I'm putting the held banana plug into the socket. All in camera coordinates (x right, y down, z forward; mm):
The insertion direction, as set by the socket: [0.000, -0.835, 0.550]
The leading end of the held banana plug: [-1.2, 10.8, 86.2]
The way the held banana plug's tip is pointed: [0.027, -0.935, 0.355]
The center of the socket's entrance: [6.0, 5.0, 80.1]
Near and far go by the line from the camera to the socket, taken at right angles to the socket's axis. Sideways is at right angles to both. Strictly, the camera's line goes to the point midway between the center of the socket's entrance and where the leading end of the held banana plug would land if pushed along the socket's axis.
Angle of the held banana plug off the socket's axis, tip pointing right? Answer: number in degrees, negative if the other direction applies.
2
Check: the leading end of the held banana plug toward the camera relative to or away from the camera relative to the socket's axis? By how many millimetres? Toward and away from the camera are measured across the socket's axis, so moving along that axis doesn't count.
away, 8 mm
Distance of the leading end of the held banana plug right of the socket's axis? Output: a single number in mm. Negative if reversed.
-7
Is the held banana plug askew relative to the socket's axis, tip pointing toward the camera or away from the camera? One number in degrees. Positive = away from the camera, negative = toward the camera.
-13
